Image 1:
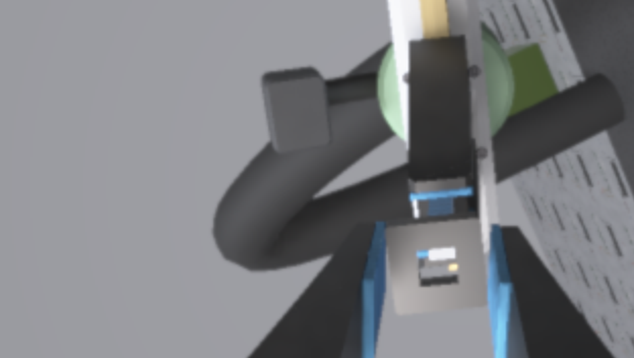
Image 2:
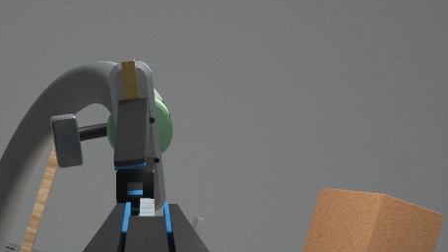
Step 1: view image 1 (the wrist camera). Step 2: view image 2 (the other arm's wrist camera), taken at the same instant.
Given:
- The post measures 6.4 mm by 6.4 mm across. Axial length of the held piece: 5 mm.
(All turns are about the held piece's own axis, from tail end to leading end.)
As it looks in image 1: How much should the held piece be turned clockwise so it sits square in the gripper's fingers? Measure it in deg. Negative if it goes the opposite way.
7
